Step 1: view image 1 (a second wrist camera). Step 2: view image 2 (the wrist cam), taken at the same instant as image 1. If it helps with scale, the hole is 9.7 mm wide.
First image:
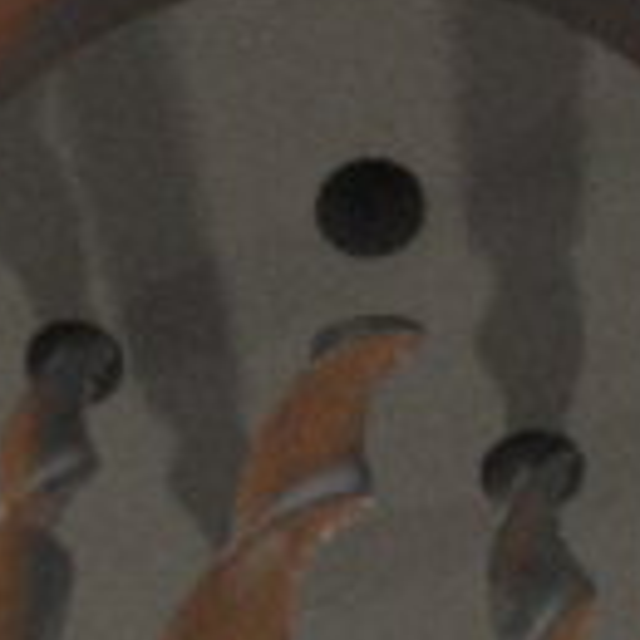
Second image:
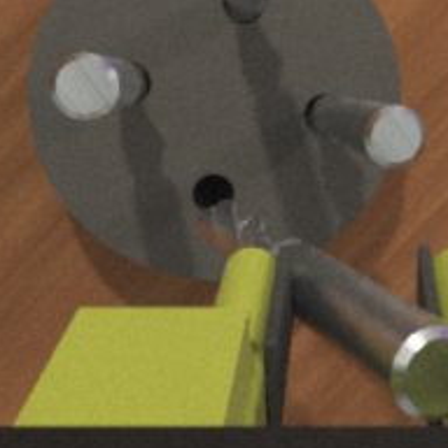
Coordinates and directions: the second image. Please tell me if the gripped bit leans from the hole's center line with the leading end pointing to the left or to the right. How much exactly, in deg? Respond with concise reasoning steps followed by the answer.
Leading end at (215, 217)
50 mm back along its center line: (279, 262)
If it were straight, that would be at (220, 267)
The difference has a component of 60.1 px to the right
At about 6.64 px/mm, that's 60.1 / 6.64 = 9.1 mm
Its tail end leans asin(9.1 / 50) = 10° that way, so its leading end points to the left
=> Left, 10 degrees
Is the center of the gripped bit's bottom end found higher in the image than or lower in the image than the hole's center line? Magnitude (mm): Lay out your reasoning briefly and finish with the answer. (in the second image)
Leading end at (215, 217), hole at (213, 194)
Gap along the axis ≈ 25.4 mm
Pushed straight in, it lands at (213, 200)
Its miss has a component of 5.9 px toward the bottom of the picture
Scale that way ≈ 4.27 px/mm
Offset = 5.9 / 4.27 = 1.4 mm
=> Lower, 1.4 mm
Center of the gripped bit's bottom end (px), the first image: (367, 340)
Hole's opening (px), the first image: (370, 208)
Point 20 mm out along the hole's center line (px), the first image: (366, 321)
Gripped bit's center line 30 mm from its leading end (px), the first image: (275, 558)
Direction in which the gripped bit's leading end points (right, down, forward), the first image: [0.34, -0.59, 0.73]
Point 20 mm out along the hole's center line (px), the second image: (214, 206)
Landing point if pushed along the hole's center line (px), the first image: (372, 194)
